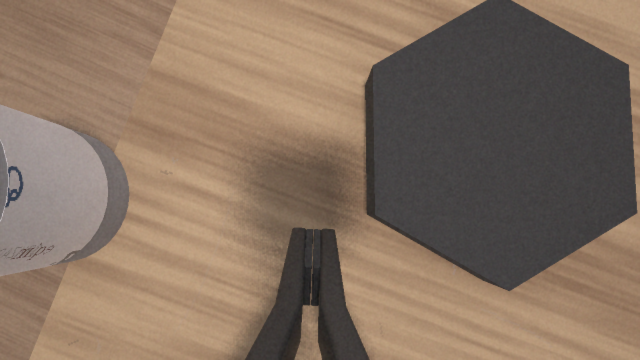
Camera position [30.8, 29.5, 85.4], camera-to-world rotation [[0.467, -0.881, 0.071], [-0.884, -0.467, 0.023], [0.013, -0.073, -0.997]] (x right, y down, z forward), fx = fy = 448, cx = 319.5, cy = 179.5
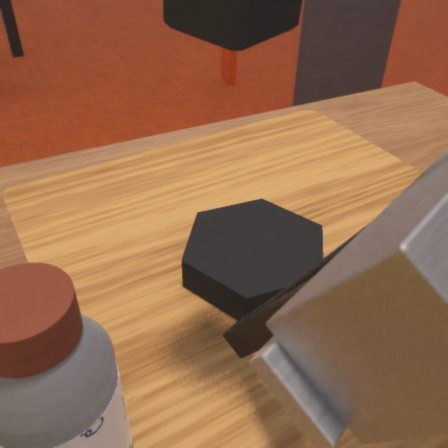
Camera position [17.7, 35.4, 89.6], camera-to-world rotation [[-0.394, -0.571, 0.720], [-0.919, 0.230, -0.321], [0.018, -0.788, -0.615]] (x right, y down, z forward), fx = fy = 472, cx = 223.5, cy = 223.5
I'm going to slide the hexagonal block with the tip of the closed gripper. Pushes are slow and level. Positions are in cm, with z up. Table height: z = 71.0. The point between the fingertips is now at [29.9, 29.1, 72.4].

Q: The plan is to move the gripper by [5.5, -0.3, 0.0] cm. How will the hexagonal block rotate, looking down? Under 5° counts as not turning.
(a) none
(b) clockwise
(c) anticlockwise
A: b

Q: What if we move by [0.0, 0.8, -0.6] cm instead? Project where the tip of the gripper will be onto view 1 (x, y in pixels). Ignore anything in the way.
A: [288, 233]

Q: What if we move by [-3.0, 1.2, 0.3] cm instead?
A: [223, 323]

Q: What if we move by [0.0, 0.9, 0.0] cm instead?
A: [284, 232]

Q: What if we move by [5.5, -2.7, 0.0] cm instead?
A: [480, 125]
